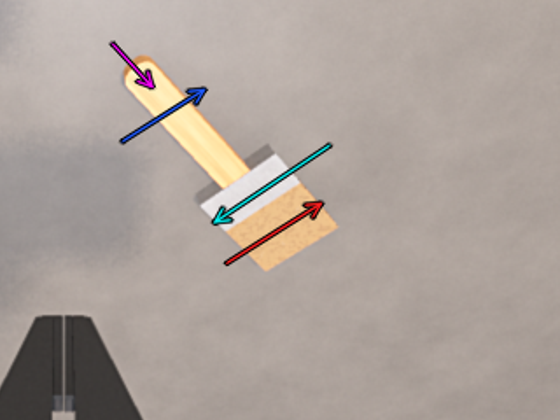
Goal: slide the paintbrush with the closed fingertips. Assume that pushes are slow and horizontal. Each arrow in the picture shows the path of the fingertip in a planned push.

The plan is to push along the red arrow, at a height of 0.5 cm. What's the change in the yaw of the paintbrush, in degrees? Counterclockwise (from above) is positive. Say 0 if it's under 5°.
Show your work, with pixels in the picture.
The push goes from [226, 263] to [320, 203].
In the picture, it goes mostly right.
The center of mass is at [239, 180].
The push's line passes below the center of mass.
Pushing right, below the center of mass, turns it counterclockwise.
Answer: 34
